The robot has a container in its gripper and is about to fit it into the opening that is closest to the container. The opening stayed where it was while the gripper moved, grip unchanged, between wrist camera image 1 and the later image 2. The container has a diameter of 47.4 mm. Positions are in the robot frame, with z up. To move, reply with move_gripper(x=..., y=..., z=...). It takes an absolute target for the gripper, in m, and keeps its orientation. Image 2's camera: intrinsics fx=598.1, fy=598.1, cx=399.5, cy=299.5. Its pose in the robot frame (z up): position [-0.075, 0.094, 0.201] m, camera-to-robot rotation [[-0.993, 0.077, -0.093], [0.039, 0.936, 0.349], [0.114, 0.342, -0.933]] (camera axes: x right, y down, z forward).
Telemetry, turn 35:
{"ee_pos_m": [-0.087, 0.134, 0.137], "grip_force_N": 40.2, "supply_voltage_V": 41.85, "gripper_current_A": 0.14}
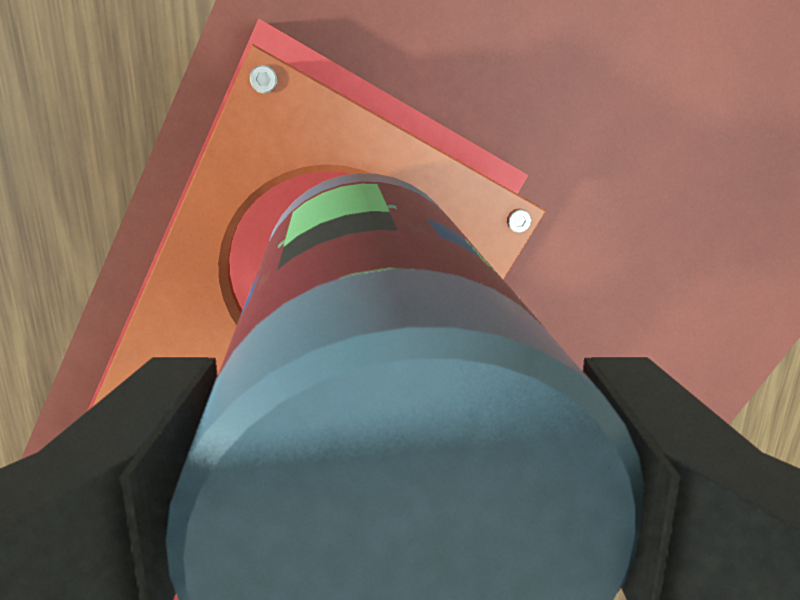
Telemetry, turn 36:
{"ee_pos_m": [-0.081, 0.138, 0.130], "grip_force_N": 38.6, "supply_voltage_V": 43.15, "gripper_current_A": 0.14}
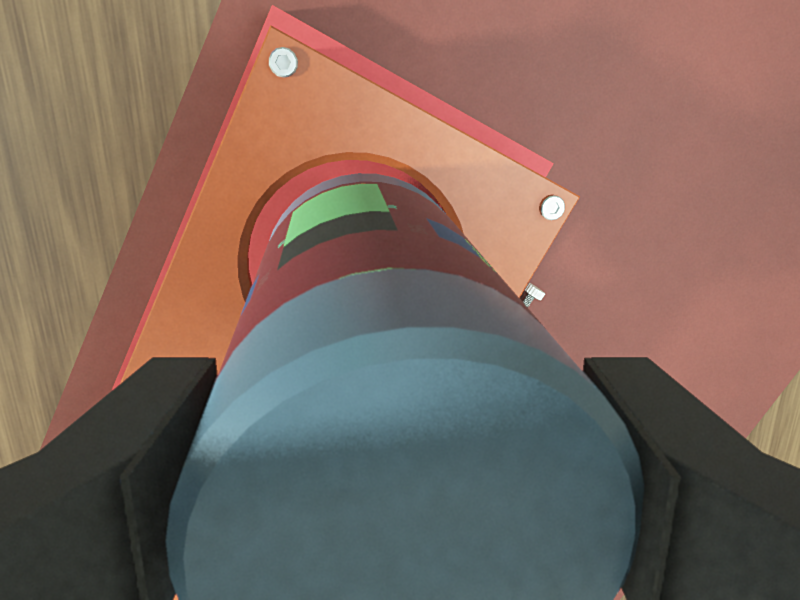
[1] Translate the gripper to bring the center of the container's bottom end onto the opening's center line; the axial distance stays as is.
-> move_gripper(x=-0.079, y=0.138, z=0.130)
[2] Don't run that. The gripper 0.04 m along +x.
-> move_gripper(x=-0.041, y=0.138, z=0.130)
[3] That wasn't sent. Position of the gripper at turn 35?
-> [-0.087, 0.134, 0.137]
